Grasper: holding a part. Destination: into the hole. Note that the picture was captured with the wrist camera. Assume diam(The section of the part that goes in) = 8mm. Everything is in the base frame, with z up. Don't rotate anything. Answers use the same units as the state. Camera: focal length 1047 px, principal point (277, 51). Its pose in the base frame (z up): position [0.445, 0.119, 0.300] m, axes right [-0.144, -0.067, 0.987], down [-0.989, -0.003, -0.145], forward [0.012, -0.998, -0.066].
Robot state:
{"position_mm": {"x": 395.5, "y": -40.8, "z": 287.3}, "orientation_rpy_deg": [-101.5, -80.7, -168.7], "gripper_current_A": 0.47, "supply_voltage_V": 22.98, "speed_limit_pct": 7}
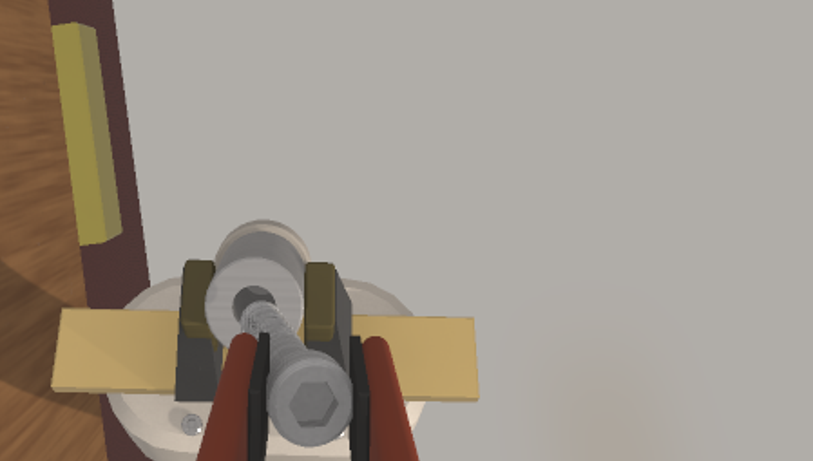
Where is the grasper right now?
{"x": 395.5, "y": -40.8, "z": 287.3}

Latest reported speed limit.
7%
